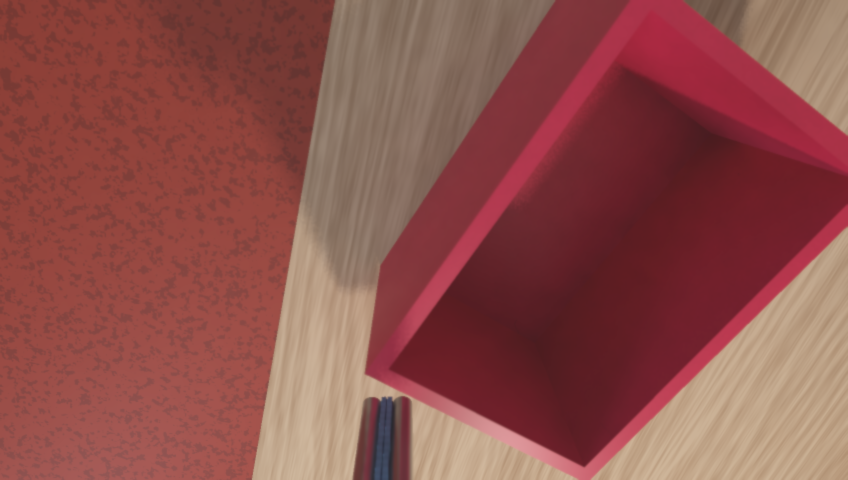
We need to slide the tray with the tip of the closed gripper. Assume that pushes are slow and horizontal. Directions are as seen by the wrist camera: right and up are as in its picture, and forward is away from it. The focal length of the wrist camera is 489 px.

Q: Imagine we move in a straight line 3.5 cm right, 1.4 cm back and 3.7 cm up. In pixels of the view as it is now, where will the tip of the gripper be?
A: (514, 306)

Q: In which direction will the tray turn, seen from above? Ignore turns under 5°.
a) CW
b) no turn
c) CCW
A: b
